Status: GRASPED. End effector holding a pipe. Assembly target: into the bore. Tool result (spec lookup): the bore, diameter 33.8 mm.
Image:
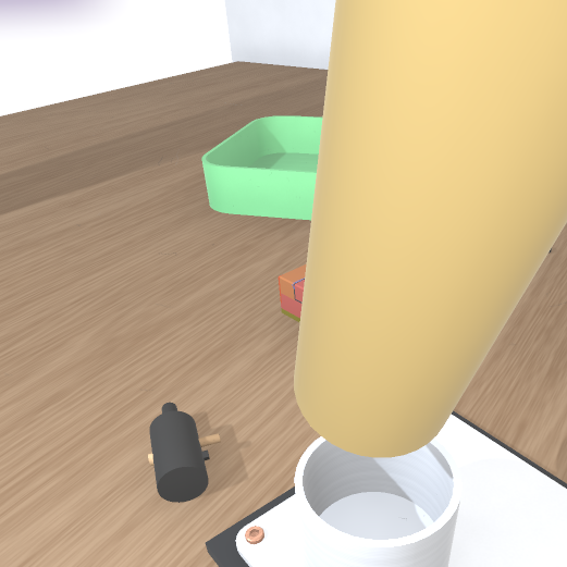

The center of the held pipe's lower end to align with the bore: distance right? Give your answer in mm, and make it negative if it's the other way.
1.5

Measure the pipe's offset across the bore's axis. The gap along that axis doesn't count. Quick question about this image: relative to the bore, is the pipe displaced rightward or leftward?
It's displaced leftward.

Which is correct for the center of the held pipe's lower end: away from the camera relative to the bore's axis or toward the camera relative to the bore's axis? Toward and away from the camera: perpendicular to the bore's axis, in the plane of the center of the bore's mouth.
away

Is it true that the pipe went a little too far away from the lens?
Yes

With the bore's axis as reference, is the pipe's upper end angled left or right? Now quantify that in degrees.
right, 10°

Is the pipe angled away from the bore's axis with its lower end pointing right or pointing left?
left

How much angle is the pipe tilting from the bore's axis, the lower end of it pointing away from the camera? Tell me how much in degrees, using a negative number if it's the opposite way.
18

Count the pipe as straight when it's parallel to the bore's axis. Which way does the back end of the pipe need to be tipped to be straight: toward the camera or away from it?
The back end needs to be tipped away from the camera.

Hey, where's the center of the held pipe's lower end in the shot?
[373, 385]

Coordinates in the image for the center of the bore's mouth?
[377, 476]

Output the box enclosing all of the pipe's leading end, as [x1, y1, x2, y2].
[293, 323, 450, 457]

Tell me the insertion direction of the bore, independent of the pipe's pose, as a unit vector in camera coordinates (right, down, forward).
[0.01, 0.78, 0.63]

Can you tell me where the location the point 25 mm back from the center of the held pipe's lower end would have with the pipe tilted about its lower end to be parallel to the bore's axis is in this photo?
[376, 275]

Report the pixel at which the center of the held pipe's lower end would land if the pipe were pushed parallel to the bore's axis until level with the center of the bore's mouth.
[371, 459]
